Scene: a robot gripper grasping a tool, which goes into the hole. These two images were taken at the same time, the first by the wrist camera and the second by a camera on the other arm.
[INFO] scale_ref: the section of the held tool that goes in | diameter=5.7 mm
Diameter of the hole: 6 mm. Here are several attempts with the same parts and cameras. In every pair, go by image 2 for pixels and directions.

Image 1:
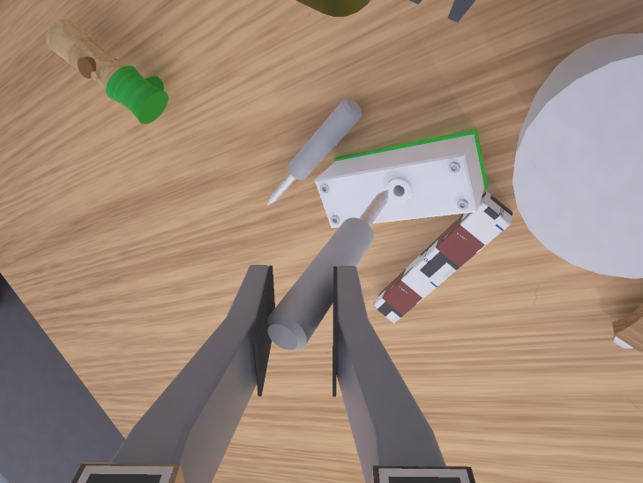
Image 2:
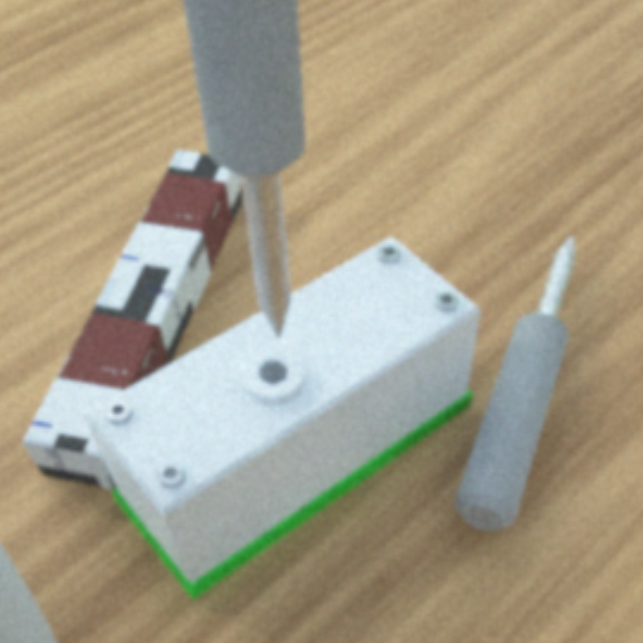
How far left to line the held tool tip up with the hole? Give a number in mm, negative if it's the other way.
1.8
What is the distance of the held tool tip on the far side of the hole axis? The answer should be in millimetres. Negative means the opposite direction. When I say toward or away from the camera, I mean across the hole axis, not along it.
-9.1
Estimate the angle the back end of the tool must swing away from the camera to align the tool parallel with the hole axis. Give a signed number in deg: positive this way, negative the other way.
-3
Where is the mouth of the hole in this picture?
[273, 371]
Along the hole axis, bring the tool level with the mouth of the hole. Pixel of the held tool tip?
[286, 405]

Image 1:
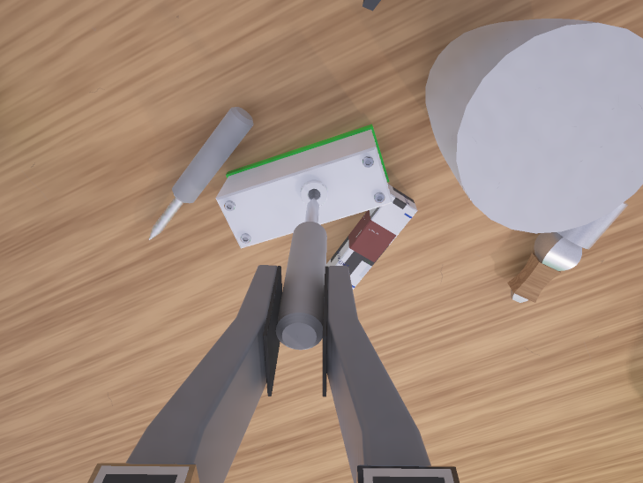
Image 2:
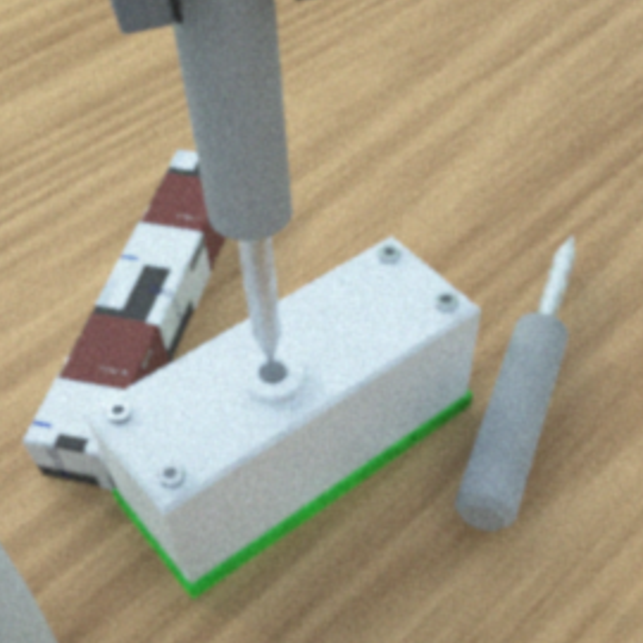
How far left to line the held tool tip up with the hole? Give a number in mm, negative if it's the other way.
-0.2
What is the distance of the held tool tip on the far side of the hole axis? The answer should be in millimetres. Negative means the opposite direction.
1.2
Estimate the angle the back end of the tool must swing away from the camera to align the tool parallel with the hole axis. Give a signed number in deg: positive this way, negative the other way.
0
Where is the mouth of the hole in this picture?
[273, 371]
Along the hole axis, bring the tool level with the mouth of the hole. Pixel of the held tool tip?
[271, 367]

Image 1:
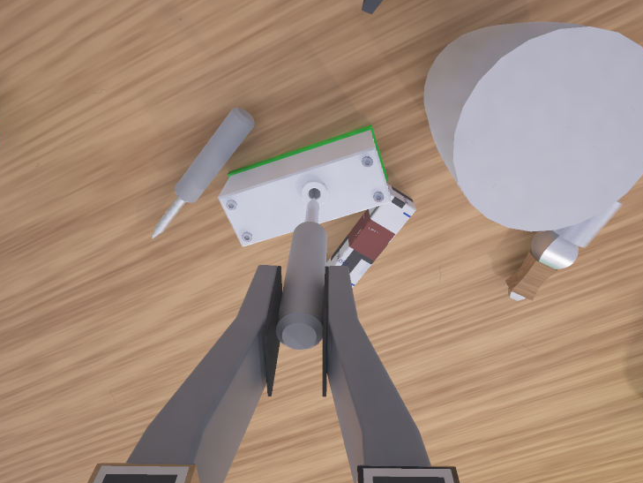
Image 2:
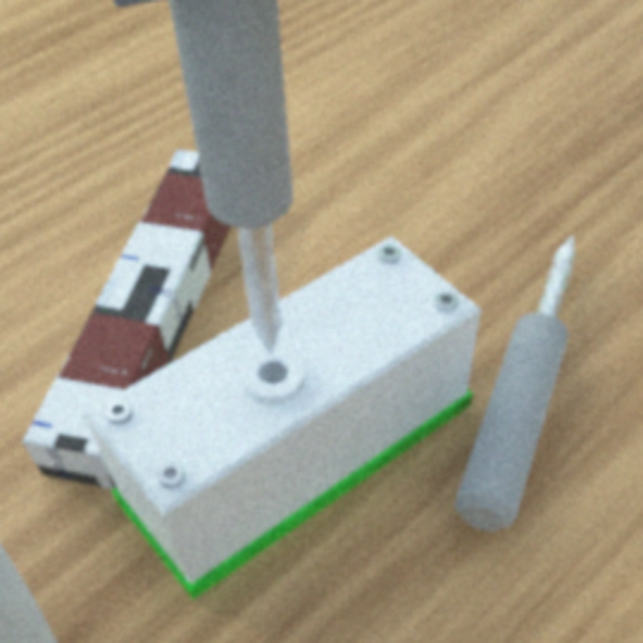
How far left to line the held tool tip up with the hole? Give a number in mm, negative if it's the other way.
0.0
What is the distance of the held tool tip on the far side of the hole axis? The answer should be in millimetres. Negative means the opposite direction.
0.0
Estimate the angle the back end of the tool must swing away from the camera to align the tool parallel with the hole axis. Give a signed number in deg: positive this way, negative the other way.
0
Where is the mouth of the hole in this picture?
[273, 371]
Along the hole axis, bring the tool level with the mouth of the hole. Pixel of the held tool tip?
[273, 371]

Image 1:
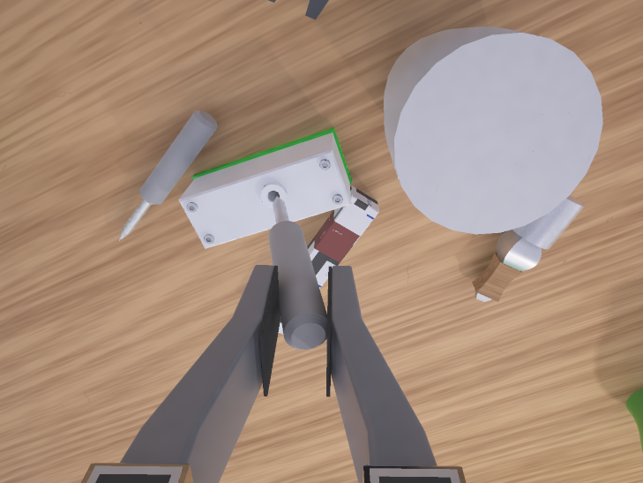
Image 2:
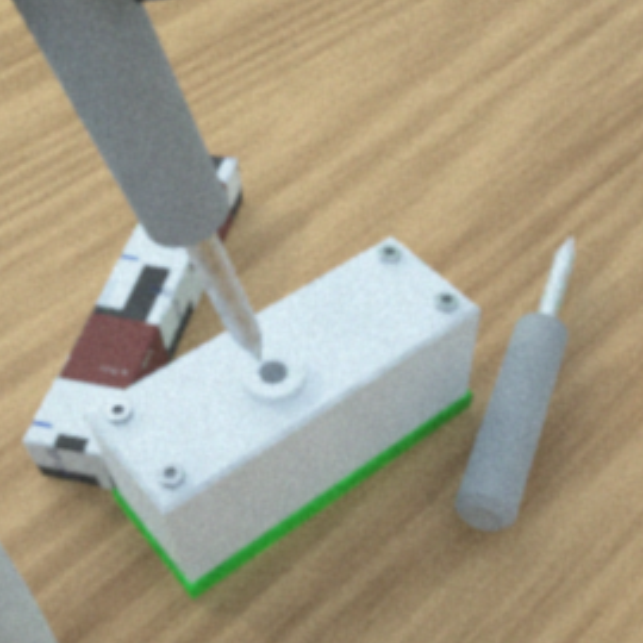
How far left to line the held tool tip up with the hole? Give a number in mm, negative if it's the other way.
-2.2
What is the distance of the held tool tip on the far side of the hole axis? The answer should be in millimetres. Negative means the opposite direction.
-3.8
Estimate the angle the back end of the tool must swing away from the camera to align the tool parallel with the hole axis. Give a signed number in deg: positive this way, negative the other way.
1
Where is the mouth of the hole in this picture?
[273, 371]
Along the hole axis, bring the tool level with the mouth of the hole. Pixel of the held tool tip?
[264, 387]

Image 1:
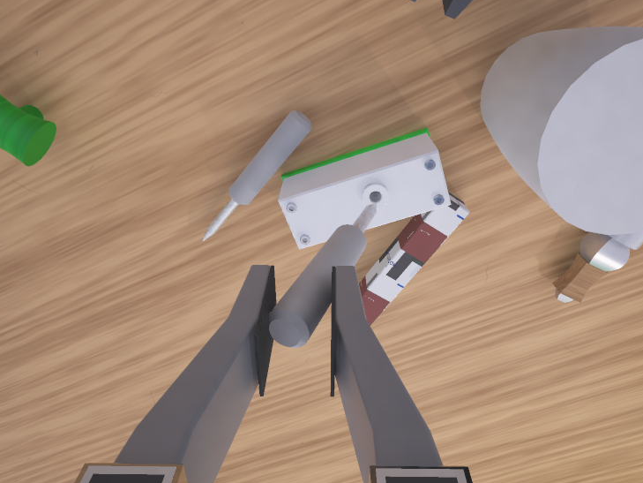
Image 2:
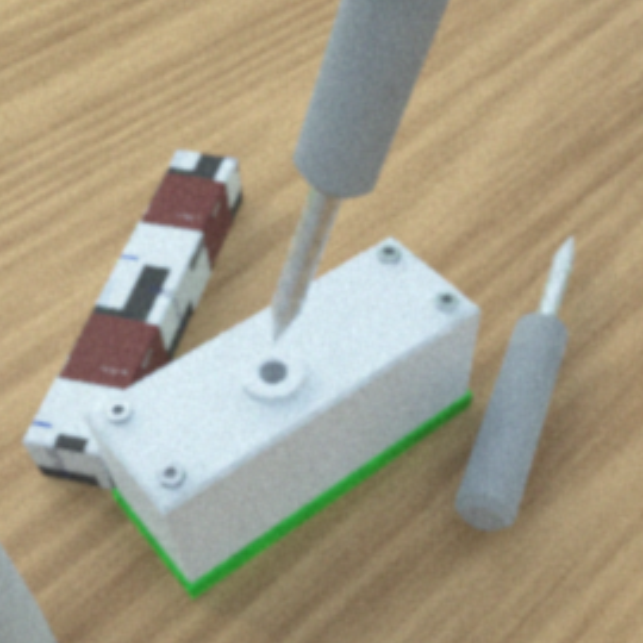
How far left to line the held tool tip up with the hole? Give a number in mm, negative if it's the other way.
1.1
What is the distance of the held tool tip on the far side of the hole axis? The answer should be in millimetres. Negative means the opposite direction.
-1.0
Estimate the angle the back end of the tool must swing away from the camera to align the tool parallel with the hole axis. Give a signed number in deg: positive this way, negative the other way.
-4
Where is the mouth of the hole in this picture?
[273, 371]
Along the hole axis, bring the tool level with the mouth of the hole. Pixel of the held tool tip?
[279, 374]
